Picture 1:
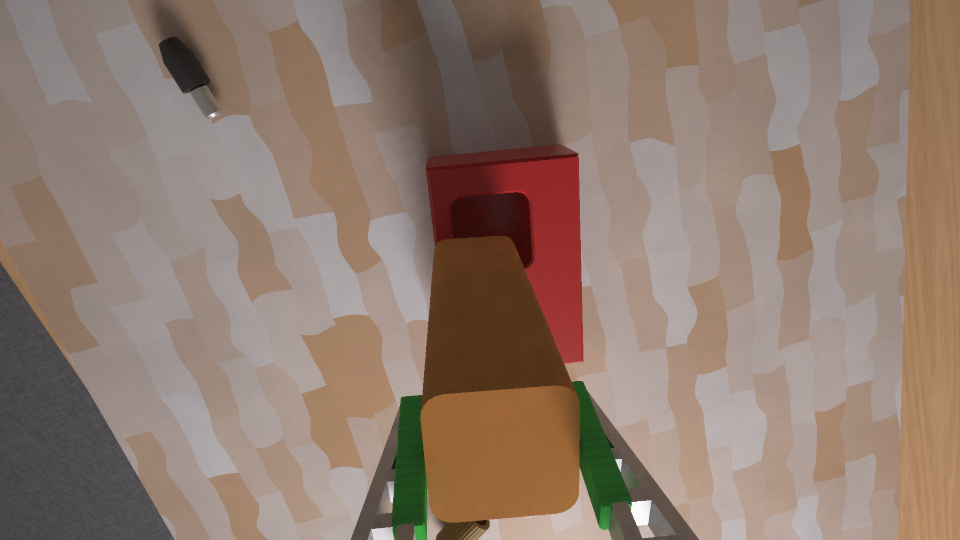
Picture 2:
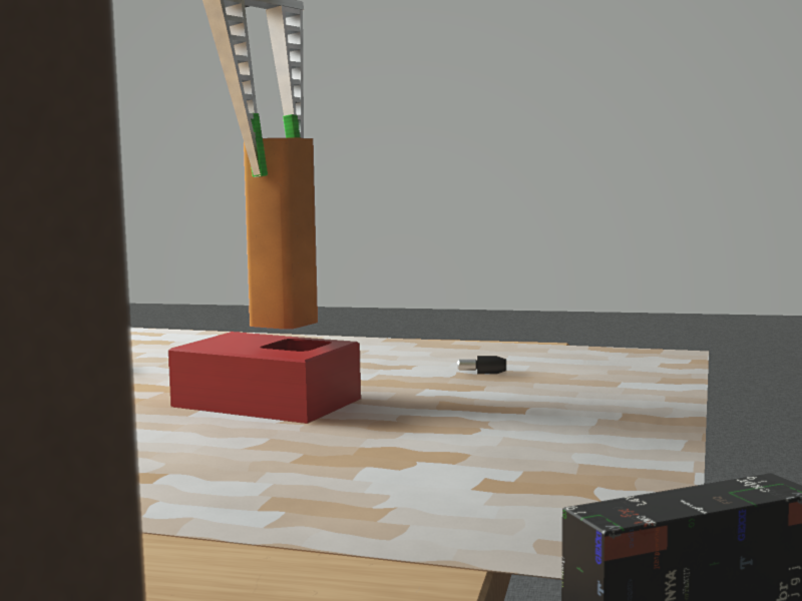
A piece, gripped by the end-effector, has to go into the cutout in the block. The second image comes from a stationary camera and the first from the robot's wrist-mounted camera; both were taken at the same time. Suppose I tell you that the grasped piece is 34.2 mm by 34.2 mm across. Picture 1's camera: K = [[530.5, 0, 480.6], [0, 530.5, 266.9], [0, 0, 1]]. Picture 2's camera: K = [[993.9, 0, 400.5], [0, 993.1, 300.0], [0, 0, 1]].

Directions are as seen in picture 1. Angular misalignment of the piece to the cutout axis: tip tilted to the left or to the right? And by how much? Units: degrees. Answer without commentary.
right, 1°
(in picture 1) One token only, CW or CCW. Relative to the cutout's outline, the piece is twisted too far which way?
CW
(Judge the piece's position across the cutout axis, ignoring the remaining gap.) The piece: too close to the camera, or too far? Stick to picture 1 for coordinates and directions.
Too far
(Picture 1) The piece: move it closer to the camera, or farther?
Closer
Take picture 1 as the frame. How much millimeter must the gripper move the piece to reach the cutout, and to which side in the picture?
11.3 mm to the right
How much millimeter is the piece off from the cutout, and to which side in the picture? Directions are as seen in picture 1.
11.3 mm to the left
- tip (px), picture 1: x=475, y=275
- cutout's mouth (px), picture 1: x=492, y=233
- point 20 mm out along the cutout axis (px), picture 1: x=496, y=247
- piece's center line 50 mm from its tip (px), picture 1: x=483, y=326
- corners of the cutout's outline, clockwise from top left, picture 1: x=448, y=199, x=529, y=191, x=533, y=266, x=457, y=274
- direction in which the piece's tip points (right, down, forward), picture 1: [-0.06, -0.33, 0.94]
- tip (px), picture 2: x=284, y=324
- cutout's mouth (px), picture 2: x=296, y=344
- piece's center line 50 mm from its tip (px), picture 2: x=281, y=246
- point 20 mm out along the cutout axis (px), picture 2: x=295, y=313
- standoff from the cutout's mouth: 10.8 mm
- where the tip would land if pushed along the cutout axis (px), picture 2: x=284, y=340
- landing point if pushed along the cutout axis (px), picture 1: x=474, y=267
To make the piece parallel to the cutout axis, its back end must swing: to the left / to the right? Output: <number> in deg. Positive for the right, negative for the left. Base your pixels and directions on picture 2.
0
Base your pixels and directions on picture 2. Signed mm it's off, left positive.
7.3 mm
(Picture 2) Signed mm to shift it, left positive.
-7.3 mm
